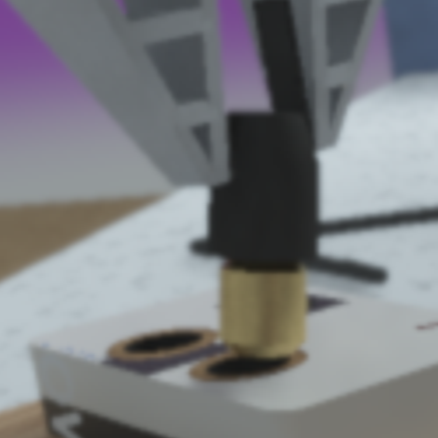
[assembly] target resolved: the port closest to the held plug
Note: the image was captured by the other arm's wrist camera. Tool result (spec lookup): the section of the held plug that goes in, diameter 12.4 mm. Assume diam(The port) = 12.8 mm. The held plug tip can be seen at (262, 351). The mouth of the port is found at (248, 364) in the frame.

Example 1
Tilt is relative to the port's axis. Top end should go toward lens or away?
toward
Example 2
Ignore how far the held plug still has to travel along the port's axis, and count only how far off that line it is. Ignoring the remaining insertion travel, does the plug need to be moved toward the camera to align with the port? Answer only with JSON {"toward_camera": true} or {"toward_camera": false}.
{"toward_camera": false}
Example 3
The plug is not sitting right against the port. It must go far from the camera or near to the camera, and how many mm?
Far from the camera, by 5.2 mm.
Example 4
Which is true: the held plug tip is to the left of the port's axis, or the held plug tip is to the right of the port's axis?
right
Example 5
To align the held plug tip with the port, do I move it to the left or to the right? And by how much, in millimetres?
2.3 mm left
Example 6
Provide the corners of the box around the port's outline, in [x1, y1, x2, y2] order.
[205, 351, 291, 376]
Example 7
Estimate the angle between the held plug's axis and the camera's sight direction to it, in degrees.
81
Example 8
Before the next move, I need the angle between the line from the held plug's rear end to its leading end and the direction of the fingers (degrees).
12
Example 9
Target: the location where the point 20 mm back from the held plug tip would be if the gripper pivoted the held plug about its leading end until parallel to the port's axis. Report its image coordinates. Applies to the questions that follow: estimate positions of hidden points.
(239, 215)
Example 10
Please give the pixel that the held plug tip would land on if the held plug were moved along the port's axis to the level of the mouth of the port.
(265, 370)
